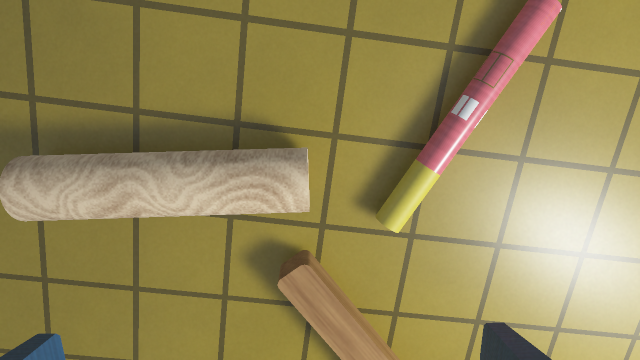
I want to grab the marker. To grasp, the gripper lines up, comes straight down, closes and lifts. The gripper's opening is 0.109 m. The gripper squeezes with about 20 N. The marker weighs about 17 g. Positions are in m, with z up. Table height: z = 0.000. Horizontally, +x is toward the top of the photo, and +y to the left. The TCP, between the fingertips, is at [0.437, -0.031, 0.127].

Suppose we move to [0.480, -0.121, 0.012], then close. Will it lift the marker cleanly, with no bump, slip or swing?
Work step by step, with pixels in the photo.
Open fingertips: [358, 127] and [561, 125]
Their height above the table: 0.012 m
Way in: clear.
The fingers overlap it by 0.004 m from their tips.
They meet a corner or a slope.
That's too steep for friction to hold.
Answer: No
